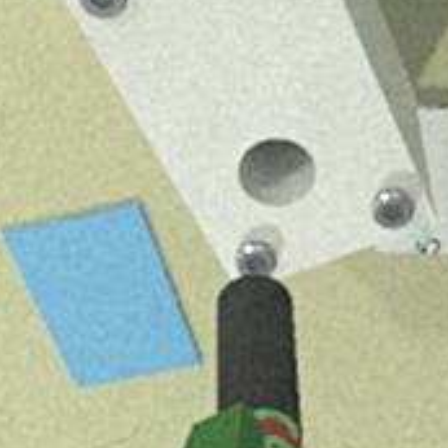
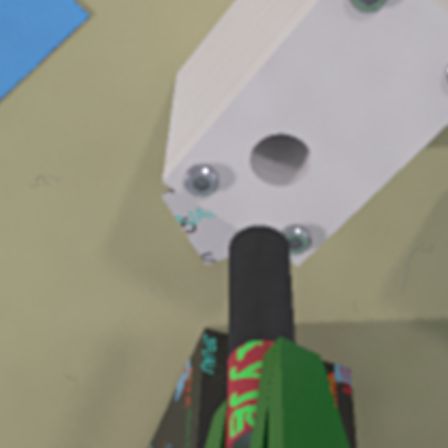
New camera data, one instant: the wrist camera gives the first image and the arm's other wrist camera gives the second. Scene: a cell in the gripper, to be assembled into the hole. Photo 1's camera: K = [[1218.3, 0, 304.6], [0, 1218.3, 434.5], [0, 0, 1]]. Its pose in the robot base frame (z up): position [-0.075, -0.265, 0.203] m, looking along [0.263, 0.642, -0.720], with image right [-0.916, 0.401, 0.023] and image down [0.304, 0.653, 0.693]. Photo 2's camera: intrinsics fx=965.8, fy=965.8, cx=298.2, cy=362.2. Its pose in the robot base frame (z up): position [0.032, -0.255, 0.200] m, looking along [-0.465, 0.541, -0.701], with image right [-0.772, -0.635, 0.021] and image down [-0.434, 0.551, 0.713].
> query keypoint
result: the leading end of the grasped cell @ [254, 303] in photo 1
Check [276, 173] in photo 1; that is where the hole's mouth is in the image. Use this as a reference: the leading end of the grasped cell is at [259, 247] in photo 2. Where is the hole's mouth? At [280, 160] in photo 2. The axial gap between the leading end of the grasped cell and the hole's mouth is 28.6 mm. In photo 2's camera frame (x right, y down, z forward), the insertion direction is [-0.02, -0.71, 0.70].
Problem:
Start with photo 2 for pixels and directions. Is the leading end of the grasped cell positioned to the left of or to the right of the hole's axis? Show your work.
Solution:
Leading end at [259, 247], hole at [280, 160]
Gap along the axis ≈ 28.6 mm
Pushed straight in, it lands at [260, 153]
Its miss has a component of 20.6 px to the left
Scale that way ≈ 5.21 px/mm
Offset = 20.6 / 5.21 = 4.0 mm
So: left

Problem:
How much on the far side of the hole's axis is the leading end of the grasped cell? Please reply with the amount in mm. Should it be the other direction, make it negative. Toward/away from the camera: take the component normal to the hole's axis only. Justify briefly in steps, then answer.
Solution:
Photo 2: leading end at [259, 247], hole at [280, 160]
Photo 1: leading end at [254, 303], hole at [276, 173]
Let g be the gap along the axis, d the offset away from photo 2's camera, and s the offset to the right in photo 2
s ≈ -3.9 mm
In photo 2 it looks 14.5 mm out along the axis: 0.55 g + 0.83 d + 0.02 s = 14.5
In photo 1 it looks -3.3 mm across the axis (right is positive): 0.89 d + 0.46 s = -3.3
Solving: g = 29.1 mm, d = -1.7 mm
So: -1.7
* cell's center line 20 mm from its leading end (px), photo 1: [258, 400]
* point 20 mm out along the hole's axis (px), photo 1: [277, 249]
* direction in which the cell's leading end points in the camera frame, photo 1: [-0.05, -0.68, 0.73]
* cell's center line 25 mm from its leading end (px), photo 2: [262, 352]
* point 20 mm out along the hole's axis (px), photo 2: [281, 224]
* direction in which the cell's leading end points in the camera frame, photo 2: [-0.05, -0.73, 0.69]
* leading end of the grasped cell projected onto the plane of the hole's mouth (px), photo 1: [255, 188]
